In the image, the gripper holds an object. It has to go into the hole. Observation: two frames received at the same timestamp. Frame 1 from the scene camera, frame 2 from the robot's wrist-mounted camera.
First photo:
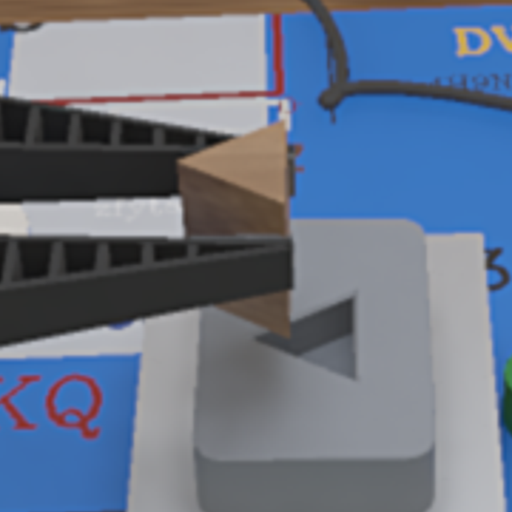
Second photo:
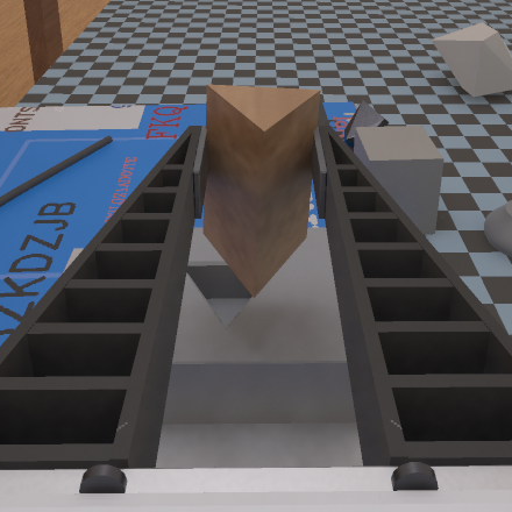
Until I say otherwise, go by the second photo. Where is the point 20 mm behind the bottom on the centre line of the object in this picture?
(258, 190)
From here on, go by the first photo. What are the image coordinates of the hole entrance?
(319, 335)
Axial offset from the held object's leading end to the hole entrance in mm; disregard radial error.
21.6 mm
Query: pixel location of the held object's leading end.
(256, 295)
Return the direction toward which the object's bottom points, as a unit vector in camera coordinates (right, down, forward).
[0.03, 0.79, 0.61]
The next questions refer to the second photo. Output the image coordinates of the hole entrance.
(229, 281)
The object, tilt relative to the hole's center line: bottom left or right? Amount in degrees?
3° left
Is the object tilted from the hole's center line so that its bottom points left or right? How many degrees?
3° left
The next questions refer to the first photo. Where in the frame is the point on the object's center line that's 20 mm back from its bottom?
(253, 238)
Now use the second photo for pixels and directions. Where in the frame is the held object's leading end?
(254, 254)
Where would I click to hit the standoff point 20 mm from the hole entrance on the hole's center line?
(228, 226)
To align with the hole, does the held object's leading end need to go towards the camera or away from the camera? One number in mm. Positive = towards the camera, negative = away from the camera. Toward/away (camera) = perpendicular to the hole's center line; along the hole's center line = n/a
-15.5
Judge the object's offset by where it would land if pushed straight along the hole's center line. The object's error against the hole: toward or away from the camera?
Toward
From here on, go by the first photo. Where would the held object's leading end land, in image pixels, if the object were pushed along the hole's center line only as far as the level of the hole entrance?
(259, 357)
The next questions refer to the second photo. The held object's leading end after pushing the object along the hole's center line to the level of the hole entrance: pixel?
(254, 317)
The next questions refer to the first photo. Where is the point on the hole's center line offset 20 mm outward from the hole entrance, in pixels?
(318, 277)
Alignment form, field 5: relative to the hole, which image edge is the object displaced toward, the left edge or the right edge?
Left edge
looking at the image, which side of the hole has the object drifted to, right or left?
left
